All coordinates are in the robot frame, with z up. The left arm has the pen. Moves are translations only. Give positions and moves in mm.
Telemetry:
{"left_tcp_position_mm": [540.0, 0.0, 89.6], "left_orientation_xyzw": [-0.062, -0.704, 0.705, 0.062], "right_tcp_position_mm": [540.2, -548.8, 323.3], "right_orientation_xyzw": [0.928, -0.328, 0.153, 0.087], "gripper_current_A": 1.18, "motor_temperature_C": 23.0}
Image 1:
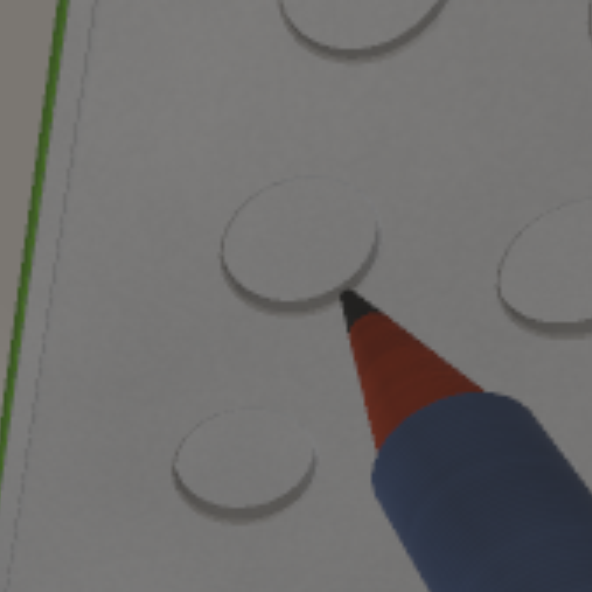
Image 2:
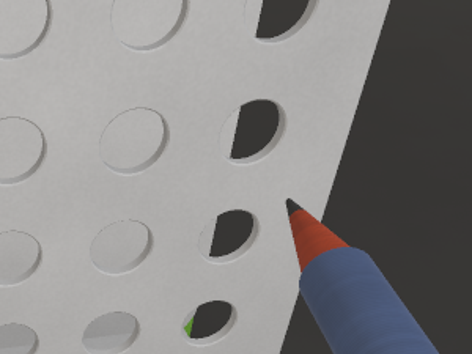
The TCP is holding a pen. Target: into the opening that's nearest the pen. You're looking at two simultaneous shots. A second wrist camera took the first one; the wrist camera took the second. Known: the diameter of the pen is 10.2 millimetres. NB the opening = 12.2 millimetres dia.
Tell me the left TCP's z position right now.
89.6 mm
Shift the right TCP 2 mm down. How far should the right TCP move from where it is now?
[0.0, 0.0, -2.0]
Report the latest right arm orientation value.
[0.928, -0.328, 0.153, 0.087]
